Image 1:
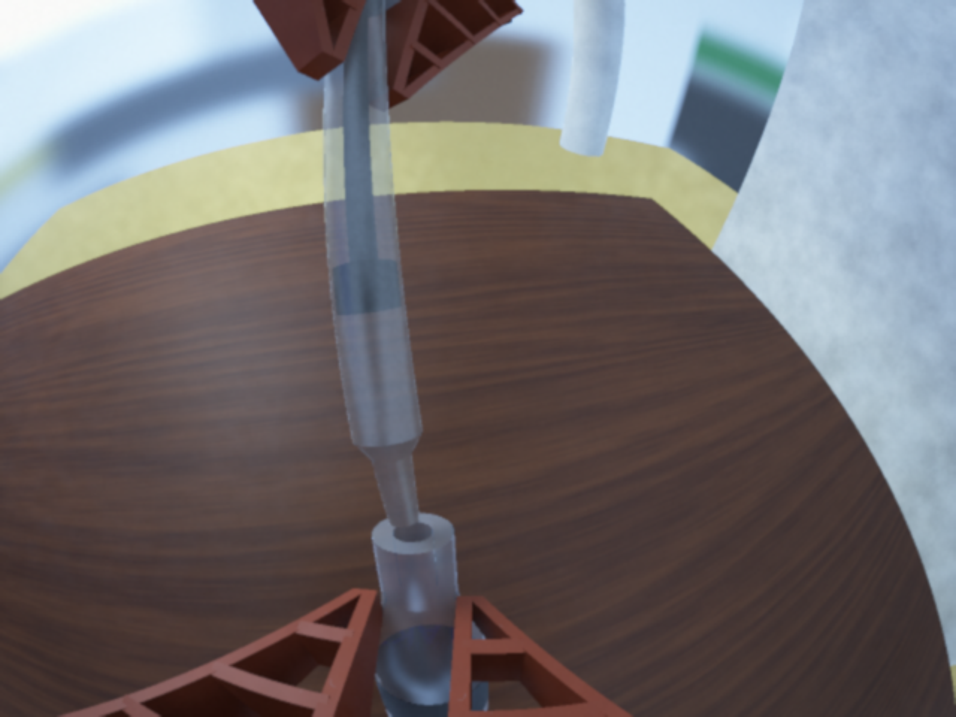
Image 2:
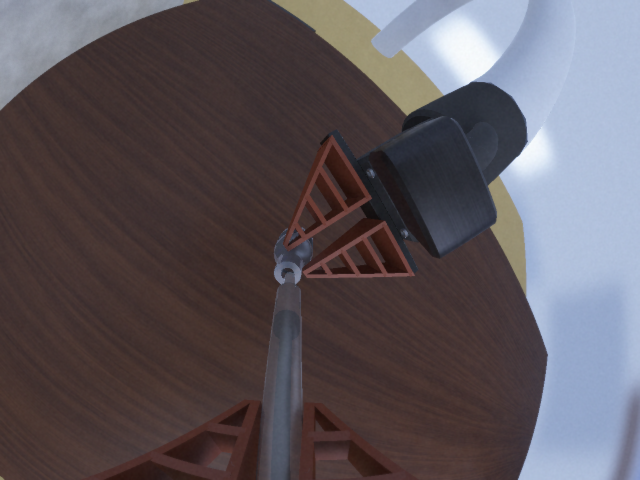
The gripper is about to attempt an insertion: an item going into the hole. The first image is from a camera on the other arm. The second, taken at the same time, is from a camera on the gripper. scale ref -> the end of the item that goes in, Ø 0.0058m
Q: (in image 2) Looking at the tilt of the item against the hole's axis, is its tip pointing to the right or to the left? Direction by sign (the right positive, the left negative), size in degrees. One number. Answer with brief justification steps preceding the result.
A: Tip at (290,276)
50 mm back along its center line: (284,361)
If it were straight, that would be at (273,351)
The difference has a component of 13.5 px to the right
At about 3.53 px/mm, that's 13.5 / 3.53 = 3.8 mm
Its back end leans asin(3.8 / 50) = 4° that way, so its tip points to the left
So: -4
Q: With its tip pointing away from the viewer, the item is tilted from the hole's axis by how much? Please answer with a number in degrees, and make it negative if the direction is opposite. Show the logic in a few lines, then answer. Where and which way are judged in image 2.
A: If it were straight, the item would be seen about 26° from end-on
It's seen about 30° from end-on
Its back end leans 30 - 26 = 4° away from the viewer, so its tip points toward the viewer
So: -4
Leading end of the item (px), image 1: (404,519)
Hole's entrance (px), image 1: (412,531)
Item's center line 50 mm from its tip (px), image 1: (358,176)
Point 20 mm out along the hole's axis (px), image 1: (402,405)
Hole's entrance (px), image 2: (287,273)
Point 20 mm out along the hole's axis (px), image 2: (281,295)
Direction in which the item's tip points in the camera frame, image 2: [-0.07, -0.37, 0.93]
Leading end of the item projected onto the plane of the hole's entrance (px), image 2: (290,273)
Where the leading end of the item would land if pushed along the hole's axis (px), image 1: (406,535)
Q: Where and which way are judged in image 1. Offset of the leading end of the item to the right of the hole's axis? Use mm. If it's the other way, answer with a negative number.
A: -1.1
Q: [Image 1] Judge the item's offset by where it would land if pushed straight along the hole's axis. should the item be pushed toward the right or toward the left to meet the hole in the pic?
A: toward the right
